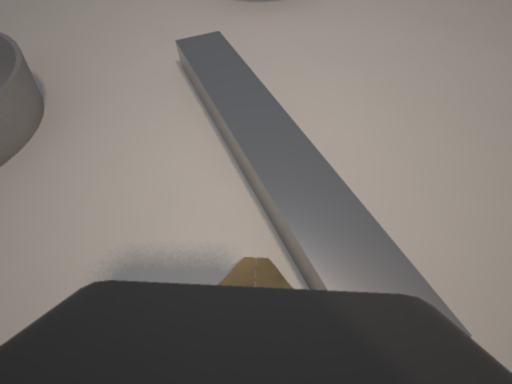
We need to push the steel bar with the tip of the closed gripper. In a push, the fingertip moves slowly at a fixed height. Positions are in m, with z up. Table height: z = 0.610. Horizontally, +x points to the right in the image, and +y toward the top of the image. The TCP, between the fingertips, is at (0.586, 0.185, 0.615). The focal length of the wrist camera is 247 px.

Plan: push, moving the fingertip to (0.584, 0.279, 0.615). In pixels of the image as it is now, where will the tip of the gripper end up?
(252, 132)

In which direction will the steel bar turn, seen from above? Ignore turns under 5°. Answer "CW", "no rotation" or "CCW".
no rotation

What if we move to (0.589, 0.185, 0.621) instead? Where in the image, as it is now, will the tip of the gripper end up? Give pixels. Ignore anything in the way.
(261, 260)

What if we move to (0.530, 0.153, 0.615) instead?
(128, 337)

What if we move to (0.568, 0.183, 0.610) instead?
(220, 270)
